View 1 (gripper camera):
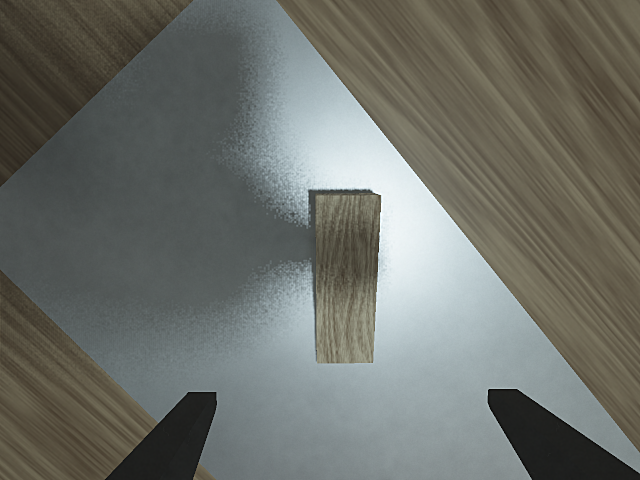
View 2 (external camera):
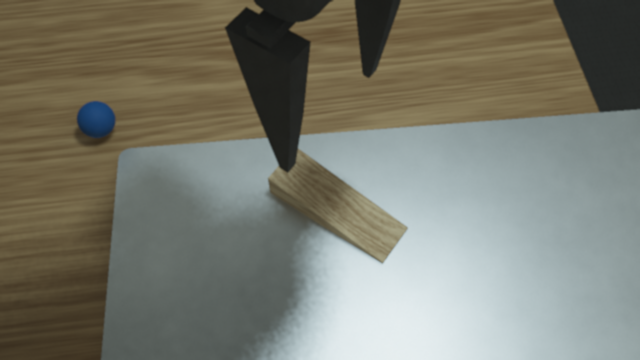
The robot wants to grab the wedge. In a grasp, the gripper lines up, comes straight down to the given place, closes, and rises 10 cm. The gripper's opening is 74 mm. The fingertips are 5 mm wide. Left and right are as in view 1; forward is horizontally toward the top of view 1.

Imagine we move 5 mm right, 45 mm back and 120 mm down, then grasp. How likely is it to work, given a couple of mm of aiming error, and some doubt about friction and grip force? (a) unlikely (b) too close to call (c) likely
b
